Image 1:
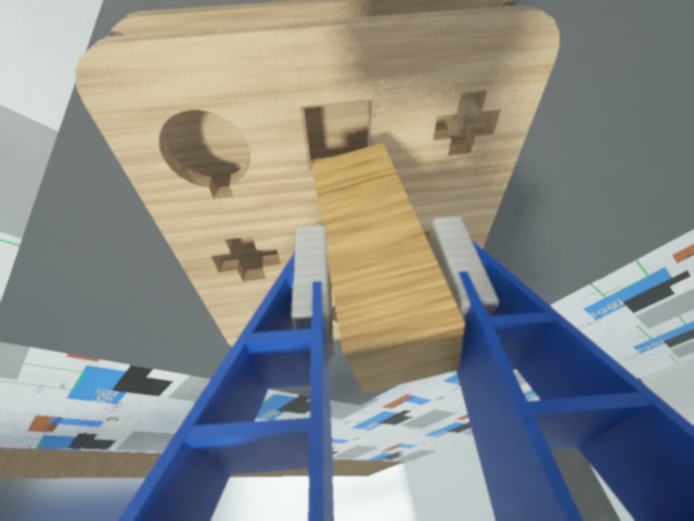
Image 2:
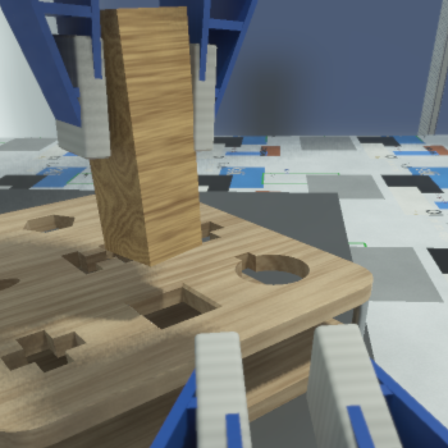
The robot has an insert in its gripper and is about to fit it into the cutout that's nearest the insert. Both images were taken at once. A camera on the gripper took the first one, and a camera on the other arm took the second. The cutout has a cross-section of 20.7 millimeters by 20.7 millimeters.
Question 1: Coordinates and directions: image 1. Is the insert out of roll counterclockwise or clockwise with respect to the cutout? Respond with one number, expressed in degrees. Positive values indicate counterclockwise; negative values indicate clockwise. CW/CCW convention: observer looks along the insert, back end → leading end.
10
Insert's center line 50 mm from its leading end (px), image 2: [128, 46]
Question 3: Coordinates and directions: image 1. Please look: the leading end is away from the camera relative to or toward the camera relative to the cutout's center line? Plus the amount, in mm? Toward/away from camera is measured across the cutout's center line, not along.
Away, 5.3 mm
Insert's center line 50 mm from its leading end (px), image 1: [397, 329]
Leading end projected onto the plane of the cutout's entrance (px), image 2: [159, 300]
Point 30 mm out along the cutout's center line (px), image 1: [355, 195]
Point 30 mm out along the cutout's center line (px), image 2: [163, 207]
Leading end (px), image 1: [354, 183]
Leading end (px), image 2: [154, 247]
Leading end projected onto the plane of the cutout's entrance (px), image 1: [345, 152]
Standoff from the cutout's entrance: 17.5 mm
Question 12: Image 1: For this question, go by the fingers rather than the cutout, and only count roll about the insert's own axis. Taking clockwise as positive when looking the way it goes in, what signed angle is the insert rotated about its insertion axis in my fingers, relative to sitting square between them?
-10°
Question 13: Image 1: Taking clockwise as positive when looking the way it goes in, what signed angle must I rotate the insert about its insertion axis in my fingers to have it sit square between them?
10°
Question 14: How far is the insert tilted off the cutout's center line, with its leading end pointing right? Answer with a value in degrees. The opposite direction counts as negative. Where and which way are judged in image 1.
-1
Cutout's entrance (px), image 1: [340, 138]
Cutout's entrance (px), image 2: [172, 304]
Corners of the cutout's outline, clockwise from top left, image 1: [303, 109], [372, 102], [371, 163], [311, 170]
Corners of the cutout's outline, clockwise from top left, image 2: [127, 302], [181, 284], [218, 306], [162, 327]
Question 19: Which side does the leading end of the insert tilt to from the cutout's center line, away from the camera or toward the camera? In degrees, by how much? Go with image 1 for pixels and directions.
0 deg
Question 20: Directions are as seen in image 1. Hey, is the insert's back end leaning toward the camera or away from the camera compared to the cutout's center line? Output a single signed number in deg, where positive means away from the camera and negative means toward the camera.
0
